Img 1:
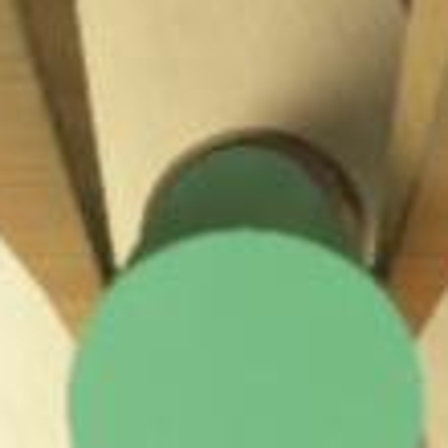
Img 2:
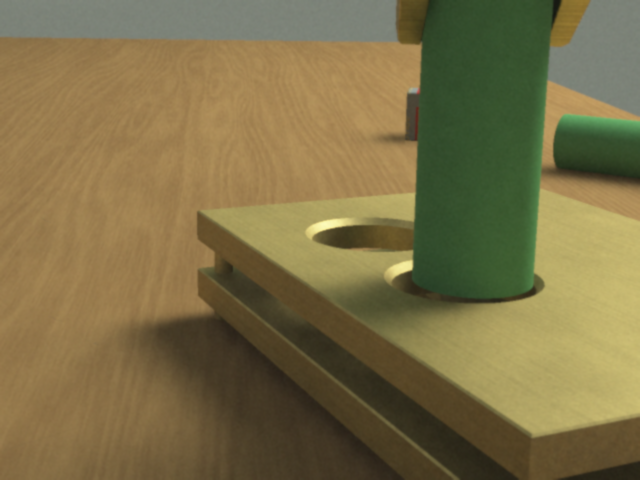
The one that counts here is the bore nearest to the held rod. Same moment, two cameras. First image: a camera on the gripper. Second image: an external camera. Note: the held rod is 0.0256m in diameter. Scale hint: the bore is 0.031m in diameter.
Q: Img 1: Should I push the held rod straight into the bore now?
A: Yes. It's lined up and straight, so push it straight in.
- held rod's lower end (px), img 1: [243, 232]
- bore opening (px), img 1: [254, 242]
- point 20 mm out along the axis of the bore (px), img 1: [255, 264]
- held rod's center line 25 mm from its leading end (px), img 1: [244, 259]
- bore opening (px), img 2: [463, 278]
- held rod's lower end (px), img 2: [472, 280]
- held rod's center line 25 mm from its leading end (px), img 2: [478, 164]
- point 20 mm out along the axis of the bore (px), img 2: [468, 187]
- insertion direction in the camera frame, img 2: [-0.02, 0.97, 0.25]
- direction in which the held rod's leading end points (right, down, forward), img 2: [-0.02, 0.97, 0.25]
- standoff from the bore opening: 0.000 m
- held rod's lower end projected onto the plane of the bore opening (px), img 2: [472, 280]
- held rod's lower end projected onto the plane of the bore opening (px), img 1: [243, 232]
